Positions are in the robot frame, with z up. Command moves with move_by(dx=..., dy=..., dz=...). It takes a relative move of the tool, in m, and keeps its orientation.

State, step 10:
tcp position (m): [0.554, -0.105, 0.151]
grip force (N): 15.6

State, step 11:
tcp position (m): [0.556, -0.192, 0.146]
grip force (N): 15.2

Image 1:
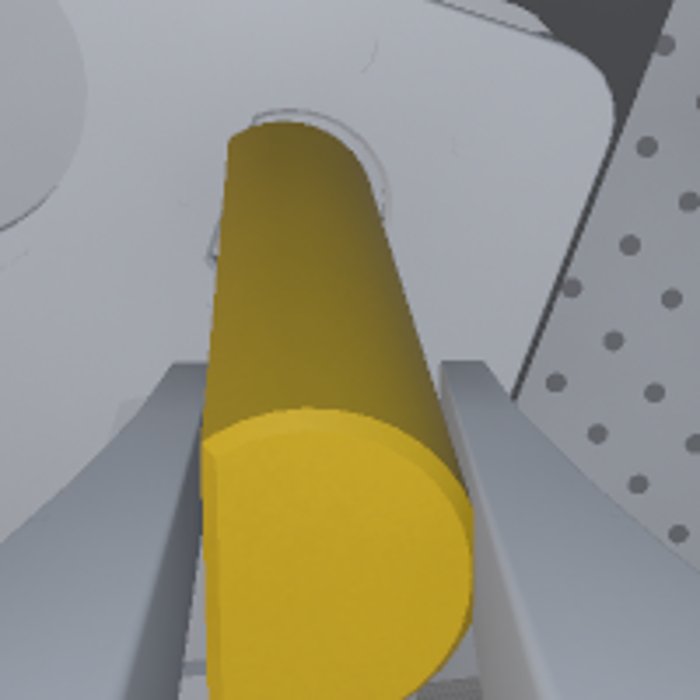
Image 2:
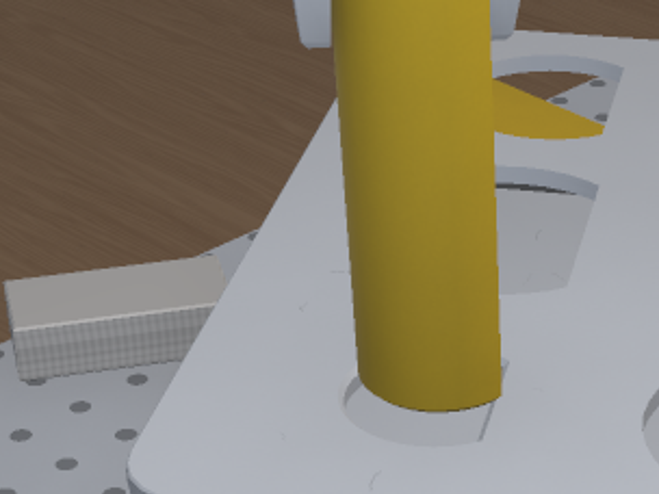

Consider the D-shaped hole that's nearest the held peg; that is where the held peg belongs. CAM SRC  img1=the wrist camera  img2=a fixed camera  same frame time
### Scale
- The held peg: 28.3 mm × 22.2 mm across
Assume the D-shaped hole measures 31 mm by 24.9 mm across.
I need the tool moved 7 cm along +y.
move_by(dx=0.000, dy=0.070, dz=0.000)
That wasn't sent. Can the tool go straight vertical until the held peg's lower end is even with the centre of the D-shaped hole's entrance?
move_by(dx=0.000, dy=0.000, dz=-0.006)
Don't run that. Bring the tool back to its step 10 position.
move_by(dx=-0.002, dy=0.087, dz=0.005)
